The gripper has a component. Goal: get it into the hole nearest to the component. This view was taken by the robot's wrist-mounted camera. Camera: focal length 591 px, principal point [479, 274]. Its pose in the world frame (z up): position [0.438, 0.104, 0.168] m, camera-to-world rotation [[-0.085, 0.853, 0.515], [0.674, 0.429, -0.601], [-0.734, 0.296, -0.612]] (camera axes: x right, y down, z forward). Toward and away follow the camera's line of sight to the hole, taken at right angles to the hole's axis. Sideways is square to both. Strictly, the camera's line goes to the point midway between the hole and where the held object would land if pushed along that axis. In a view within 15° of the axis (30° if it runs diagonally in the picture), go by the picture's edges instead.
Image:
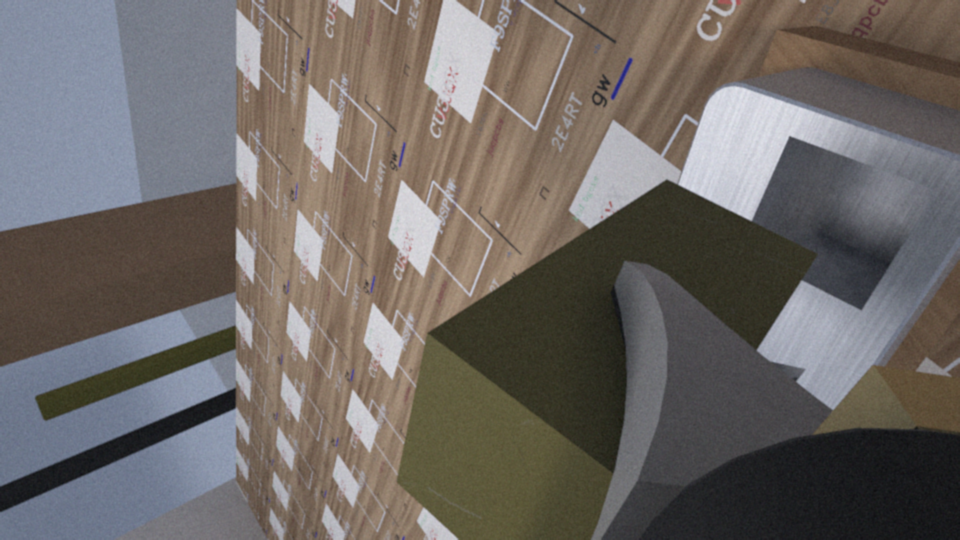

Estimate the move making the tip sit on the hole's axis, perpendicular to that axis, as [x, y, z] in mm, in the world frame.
[-6.3, 10.1, 0.0]
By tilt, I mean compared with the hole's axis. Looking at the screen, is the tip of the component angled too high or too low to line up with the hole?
Too high
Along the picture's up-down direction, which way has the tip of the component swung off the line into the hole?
Upward
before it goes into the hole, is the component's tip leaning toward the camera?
no
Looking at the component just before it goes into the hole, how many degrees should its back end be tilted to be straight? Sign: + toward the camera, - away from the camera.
-5°
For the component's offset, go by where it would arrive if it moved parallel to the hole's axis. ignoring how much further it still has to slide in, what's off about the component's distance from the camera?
it's too far
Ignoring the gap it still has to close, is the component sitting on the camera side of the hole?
No
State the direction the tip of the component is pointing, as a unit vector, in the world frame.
[-0.01, -0.16, -0.99]
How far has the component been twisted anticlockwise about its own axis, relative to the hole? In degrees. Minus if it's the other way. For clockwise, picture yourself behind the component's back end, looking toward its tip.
-5
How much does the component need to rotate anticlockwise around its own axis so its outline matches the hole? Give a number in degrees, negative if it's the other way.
5
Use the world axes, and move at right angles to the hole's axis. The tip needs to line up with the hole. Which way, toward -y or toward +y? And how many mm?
10.1 mm +y
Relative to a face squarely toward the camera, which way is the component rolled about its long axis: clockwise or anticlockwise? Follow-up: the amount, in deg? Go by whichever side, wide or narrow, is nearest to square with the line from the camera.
13° anticlockwise
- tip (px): [704, 277]
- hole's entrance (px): [825, 223]
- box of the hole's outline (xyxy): [739, 135, 936, 310]
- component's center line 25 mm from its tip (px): [665, 317]
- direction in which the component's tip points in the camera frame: [0.62, -0.37, 0.69]
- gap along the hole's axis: 50.4 mm
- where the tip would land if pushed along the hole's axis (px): [784, 229]
